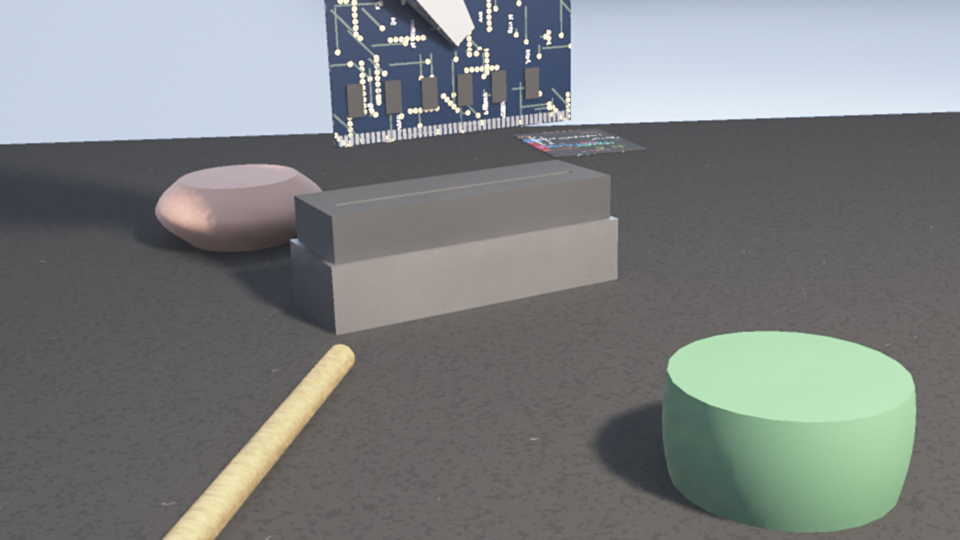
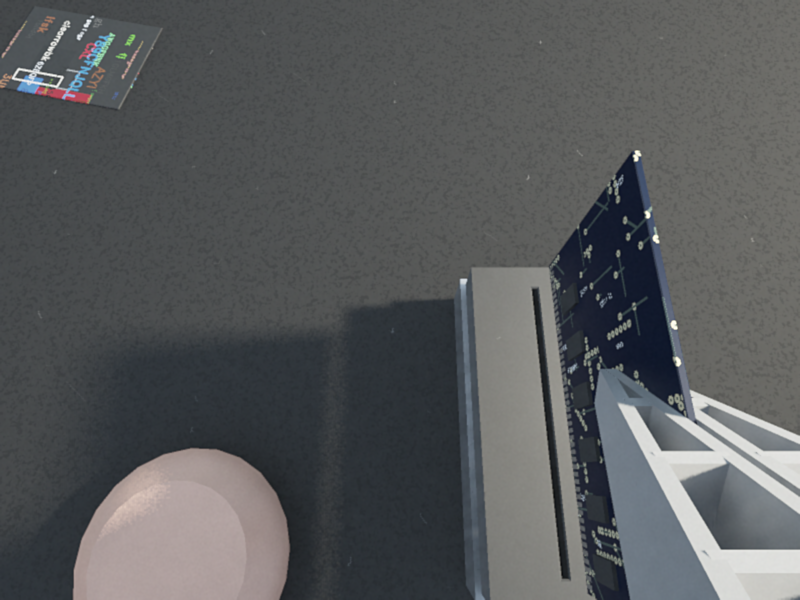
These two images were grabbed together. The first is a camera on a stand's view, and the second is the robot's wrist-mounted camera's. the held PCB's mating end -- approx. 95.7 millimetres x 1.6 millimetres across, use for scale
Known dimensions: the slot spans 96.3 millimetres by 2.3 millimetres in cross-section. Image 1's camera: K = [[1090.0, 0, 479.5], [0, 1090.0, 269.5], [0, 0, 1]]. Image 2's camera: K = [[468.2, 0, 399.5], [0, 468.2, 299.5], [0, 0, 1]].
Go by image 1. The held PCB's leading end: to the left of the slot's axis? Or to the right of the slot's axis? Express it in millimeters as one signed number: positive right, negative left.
0

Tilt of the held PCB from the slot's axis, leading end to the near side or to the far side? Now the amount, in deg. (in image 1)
0 deg

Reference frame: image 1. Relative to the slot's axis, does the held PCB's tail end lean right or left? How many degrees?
0 deg
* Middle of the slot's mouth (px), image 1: (460, 187)
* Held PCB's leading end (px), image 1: (458, 133)
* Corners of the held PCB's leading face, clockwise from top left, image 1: (340, 146), (563, 120), (565, 120), (342, 147)
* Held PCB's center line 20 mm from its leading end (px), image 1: (457, 77)
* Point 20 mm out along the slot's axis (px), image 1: (458, 133)
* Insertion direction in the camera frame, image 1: [0.03, 0.96, 0.29]
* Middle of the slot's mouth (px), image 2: (548, 418)
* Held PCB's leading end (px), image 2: (568, 411)
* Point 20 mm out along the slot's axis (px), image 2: (568, 411)
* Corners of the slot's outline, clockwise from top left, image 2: (532, 292), (538, 292), (568, 572), (561, 572)
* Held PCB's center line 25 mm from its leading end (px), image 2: (601, 399)
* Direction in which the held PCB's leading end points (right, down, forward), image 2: [0.00, 0.34, 0.94]
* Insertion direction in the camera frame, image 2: [0.00, 0.34, 0.94]
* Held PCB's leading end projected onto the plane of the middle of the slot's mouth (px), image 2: (548, 418)
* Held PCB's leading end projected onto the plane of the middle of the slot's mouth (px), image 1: (460, 187)

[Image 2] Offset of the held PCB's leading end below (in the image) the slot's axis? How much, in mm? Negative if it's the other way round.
0
